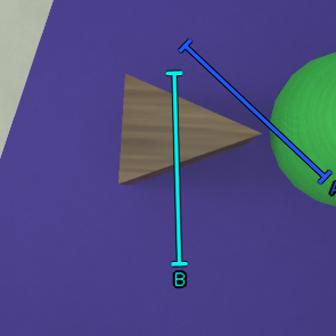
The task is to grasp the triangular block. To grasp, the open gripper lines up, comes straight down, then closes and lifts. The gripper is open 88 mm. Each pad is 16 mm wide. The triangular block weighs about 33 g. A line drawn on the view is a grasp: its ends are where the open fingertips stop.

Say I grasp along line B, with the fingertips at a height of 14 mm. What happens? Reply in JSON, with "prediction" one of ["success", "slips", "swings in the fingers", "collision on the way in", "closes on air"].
{"prediction": "success"}
